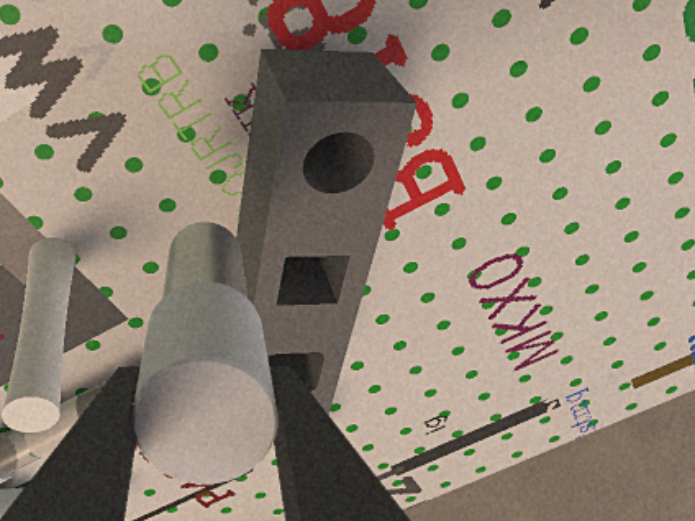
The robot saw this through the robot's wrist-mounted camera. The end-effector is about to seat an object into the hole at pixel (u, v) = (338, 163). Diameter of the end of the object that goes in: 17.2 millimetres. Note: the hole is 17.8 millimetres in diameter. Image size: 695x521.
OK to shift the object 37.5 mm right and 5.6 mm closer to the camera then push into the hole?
Not yet. Tilt the object's rear end 20° farther from the camera, pivoting on its tip. Then make that move, and guide it straight in.
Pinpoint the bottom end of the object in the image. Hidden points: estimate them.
x=204, y=254
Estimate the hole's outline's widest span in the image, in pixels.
74 px
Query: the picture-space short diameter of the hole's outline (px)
58 px
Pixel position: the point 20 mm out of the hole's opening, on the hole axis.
x=366, y=214
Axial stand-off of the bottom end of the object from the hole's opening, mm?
9.8 mm
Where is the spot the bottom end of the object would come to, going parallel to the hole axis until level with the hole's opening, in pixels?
x=200, y=228
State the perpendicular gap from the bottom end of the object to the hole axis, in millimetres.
37.9 mm
